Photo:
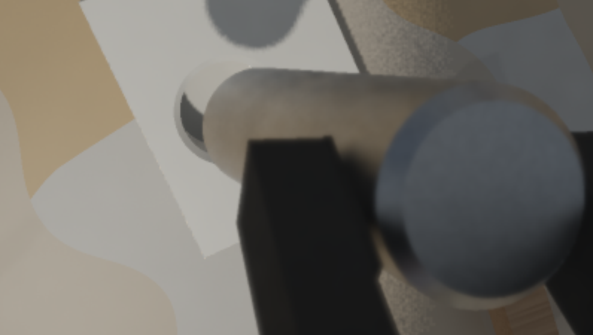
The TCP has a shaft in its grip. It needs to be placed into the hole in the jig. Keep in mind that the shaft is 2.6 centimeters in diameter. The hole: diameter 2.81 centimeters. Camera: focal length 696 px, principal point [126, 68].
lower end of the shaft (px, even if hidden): [257, 125]
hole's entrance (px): [229, 110]
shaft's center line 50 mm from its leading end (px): [368, 160]
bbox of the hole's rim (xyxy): [180, 62, 278, 158]
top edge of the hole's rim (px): [230, 61]
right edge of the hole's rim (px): [278, 110]
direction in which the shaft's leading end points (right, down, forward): [-0.15, -0.02, 0.99]
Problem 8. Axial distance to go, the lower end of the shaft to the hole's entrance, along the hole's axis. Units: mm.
Hard to tell from nearly end-on: probably 27 to 48 mm. A look from the side would help.
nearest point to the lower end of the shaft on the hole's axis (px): [264, 146]
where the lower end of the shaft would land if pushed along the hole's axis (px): [224, 94]
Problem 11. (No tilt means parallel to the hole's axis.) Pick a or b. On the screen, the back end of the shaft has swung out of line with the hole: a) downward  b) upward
b
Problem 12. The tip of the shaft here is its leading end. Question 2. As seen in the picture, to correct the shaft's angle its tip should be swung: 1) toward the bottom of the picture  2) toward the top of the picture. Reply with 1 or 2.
2
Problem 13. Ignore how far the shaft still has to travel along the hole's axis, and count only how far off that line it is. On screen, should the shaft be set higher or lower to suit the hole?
lower
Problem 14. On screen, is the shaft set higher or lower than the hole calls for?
higher
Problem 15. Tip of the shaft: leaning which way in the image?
Left
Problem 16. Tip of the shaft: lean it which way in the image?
Right
